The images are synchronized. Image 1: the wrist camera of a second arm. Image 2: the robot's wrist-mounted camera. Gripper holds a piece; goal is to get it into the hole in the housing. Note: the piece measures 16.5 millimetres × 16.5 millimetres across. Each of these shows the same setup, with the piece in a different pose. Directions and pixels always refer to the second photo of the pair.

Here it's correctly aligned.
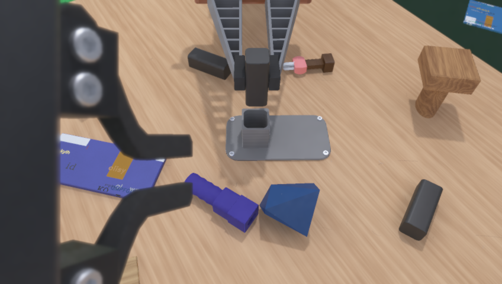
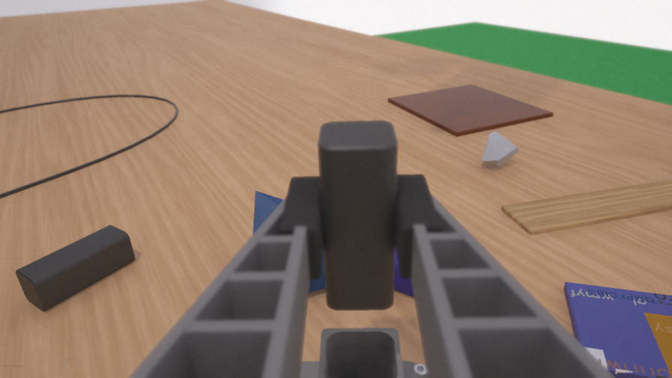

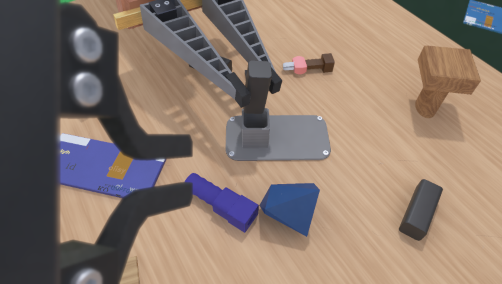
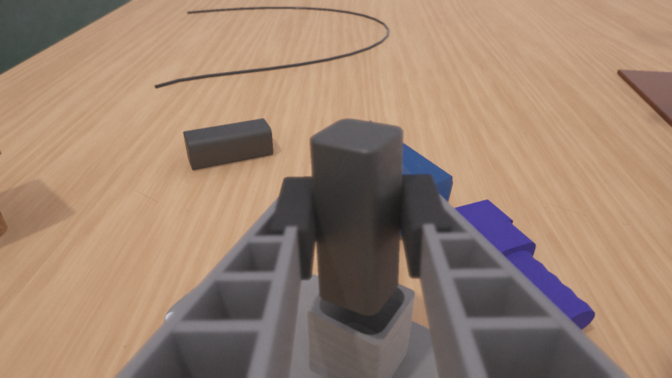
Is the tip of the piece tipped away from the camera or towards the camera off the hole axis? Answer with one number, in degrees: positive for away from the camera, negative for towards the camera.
-6.3
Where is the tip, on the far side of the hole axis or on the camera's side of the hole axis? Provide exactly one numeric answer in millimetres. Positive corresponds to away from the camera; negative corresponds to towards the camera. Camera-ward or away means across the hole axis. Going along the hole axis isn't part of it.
-5.6
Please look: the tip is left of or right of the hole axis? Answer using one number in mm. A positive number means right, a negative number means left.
-0.9
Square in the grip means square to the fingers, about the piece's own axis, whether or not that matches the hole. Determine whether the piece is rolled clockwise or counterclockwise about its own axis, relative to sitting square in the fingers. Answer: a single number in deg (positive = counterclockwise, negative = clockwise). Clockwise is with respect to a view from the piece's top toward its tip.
-29.5
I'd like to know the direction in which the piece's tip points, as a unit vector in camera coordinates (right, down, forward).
[0.03, 0.89, 0.46]

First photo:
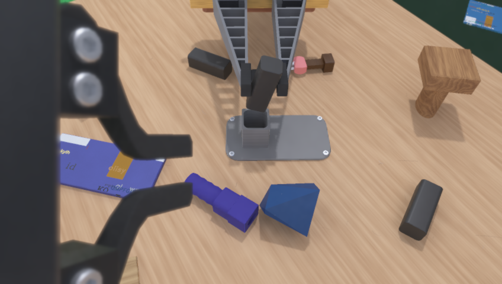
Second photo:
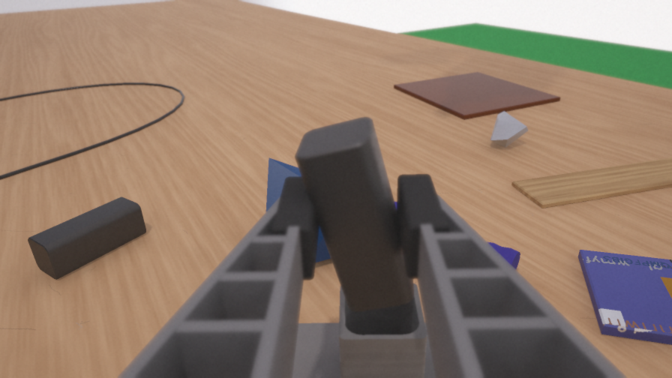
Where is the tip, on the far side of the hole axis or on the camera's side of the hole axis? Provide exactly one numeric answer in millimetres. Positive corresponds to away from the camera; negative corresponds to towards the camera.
-5.7
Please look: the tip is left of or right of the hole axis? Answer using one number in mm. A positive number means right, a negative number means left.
0.1
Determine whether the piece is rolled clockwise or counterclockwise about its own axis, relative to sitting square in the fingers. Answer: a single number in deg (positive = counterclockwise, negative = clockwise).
-4.3
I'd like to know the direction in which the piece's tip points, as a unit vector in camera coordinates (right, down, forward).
[0.28, 0.86, 0.43]

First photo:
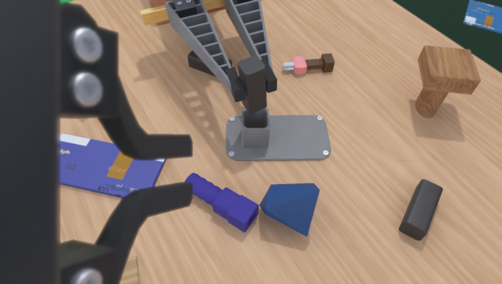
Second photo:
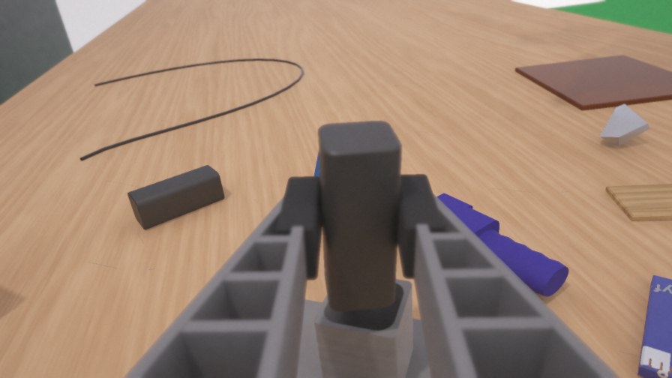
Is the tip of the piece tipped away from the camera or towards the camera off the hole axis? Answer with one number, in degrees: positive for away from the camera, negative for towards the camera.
0.6
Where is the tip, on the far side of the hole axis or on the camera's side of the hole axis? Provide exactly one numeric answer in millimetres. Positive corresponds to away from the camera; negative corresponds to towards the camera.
-6.5
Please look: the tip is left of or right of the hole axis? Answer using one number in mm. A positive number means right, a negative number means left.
-1.3
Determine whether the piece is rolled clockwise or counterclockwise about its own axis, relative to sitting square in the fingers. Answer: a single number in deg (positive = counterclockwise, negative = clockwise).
7.9
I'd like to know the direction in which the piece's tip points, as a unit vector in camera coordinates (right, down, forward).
[0.02, 0.87, 0.49]

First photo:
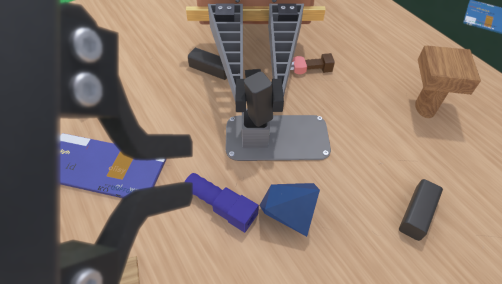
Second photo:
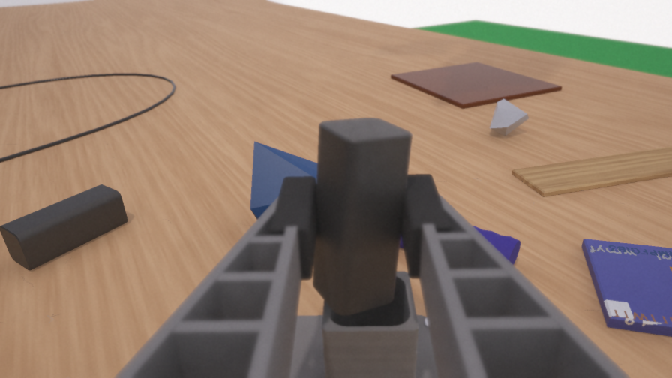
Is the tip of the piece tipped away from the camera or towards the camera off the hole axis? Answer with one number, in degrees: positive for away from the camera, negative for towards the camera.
-5.1
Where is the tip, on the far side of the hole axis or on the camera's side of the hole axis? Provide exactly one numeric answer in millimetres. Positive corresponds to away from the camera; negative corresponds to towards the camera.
-0.4
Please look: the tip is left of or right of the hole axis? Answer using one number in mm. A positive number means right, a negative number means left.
-4.1
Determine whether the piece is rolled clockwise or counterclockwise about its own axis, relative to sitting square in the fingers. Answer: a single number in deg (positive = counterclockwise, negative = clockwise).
29.4
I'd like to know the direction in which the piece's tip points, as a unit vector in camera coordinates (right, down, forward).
[-0.05, 0.92, 0.38]

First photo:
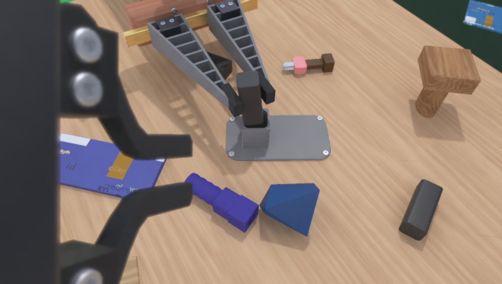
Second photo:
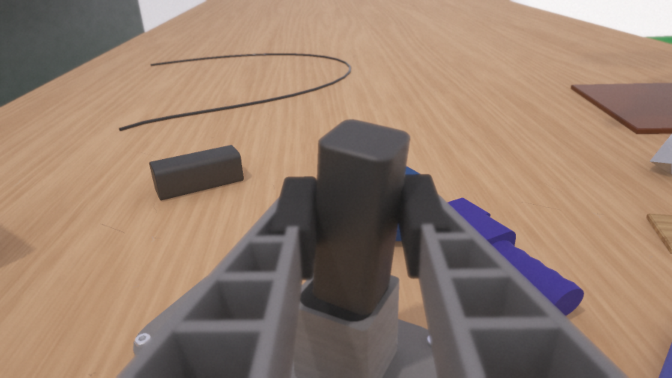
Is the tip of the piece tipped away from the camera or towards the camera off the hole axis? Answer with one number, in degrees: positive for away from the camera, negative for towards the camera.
3.6
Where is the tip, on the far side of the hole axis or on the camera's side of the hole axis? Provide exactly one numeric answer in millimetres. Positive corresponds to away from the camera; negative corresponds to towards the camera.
-0.9
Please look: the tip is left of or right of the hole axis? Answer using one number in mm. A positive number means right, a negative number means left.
1.8
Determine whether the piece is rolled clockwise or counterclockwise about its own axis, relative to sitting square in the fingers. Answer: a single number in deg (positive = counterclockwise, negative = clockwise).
-24.7
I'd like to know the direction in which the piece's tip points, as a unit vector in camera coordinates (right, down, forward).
[-0.05, 0.86, 0.51]
